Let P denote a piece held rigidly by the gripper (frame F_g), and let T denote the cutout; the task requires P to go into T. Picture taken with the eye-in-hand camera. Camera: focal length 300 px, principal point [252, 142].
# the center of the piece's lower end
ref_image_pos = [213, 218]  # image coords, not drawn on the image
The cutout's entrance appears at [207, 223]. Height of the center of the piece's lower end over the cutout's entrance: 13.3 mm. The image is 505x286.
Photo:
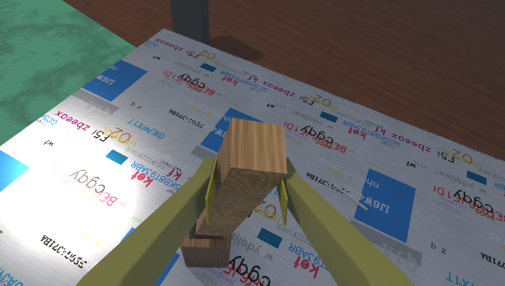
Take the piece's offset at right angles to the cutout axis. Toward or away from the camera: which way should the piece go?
Away from the camera

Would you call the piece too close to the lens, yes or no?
Yes

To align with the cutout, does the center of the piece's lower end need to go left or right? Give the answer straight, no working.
Left

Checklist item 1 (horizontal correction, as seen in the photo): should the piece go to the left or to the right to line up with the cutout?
Left

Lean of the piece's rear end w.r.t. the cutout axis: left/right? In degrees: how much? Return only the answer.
Right, 10°

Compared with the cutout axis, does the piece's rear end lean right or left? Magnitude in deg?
Right, 10°

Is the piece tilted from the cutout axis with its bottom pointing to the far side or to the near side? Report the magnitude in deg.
Far side, 9°

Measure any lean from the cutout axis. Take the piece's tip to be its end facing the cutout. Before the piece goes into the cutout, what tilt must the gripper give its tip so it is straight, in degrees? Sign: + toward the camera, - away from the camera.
+9°
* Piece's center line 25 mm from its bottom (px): [219, 208]
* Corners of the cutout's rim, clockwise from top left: [193, 208], [223, 209], [222, 238], [189, 238]
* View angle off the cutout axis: 23°
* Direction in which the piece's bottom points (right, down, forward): [-0.28, 0.49, 0.82]
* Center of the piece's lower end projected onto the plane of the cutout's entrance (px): [213, 225]
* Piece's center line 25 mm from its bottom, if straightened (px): [213, 203]
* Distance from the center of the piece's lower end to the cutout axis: 5.6 mm
